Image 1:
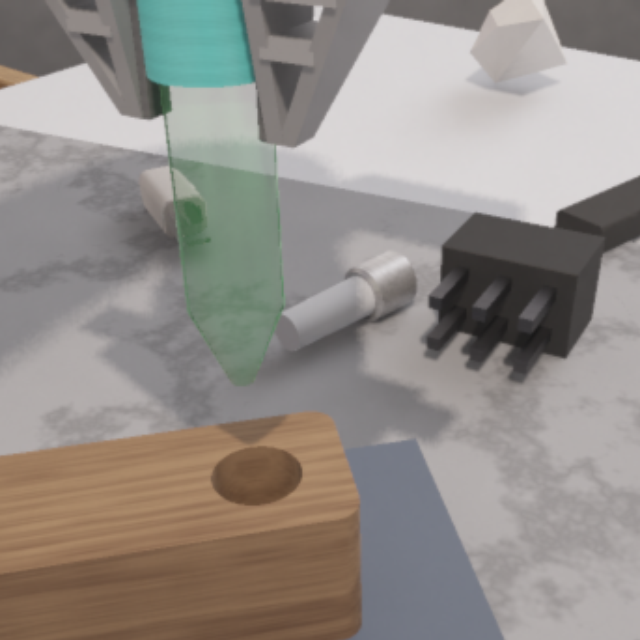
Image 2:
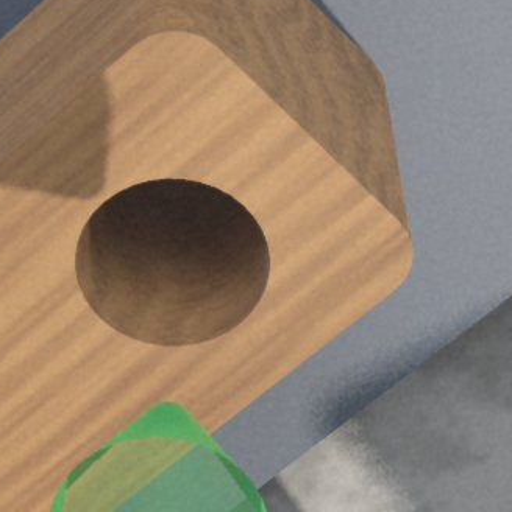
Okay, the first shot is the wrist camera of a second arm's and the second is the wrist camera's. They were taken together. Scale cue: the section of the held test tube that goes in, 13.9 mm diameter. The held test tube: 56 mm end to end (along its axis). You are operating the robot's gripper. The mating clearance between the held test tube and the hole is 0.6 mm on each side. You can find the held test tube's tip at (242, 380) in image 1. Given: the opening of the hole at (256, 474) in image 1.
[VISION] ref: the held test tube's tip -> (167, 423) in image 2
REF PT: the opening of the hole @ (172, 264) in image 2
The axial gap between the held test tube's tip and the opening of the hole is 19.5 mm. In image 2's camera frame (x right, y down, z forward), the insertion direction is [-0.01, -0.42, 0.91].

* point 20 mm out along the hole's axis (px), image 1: (245, 374)
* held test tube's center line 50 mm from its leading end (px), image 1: (210, 21)
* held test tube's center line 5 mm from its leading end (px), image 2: (163, 464)
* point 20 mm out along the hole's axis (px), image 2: (165, 415)
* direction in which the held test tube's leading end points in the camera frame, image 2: [0.01, -0.37, 0.93]
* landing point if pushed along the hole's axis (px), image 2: (173, 275)
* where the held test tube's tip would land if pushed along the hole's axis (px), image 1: (253, 478)
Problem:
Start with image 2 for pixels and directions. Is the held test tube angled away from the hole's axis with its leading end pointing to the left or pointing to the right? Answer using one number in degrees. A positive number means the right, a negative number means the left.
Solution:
1
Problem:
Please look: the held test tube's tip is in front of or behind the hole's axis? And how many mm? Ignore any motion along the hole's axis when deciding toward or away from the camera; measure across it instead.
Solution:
behind, 1.0 mm
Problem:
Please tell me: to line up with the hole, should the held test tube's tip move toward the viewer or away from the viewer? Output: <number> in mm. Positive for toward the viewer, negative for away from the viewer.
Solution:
1.0
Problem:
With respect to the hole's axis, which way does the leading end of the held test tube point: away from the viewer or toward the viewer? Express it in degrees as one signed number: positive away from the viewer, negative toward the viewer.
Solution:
3
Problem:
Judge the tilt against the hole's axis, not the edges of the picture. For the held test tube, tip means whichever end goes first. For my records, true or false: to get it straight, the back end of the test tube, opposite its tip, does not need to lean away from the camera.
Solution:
False
